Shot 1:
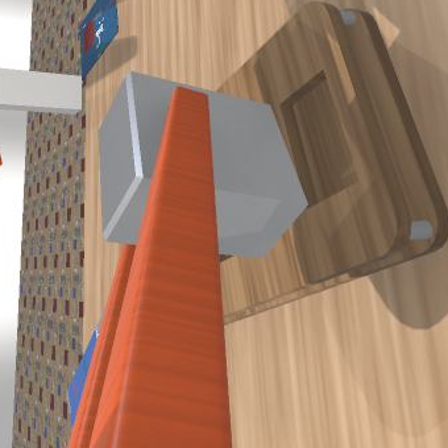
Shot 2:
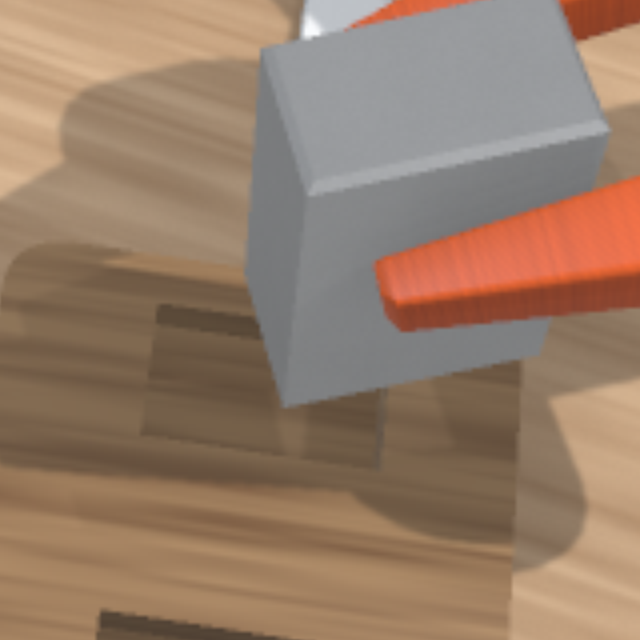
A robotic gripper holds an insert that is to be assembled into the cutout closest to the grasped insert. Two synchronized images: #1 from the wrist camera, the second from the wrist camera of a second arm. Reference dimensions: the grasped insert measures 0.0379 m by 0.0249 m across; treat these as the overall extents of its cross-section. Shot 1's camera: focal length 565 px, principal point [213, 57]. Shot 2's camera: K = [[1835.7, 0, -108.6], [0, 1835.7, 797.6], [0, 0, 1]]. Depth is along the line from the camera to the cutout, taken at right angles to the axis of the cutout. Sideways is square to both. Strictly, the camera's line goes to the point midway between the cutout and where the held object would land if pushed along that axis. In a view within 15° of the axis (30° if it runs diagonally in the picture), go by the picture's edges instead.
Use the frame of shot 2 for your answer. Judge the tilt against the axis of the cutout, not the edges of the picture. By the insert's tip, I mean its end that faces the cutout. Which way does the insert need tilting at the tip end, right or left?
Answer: Left

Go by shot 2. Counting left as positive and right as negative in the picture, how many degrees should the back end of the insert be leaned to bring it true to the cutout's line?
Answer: -8.4°

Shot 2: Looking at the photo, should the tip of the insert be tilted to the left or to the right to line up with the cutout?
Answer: To the left.

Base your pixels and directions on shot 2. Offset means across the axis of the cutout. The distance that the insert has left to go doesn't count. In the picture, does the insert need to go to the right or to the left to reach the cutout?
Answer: It needs to go to the left.

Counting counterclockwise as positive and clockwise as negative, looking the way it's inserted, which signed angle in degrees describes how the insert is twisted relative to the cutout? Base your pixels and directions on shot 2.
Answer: 18.4°

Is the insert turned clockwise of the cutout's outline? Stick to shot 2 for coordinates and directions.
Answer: No.
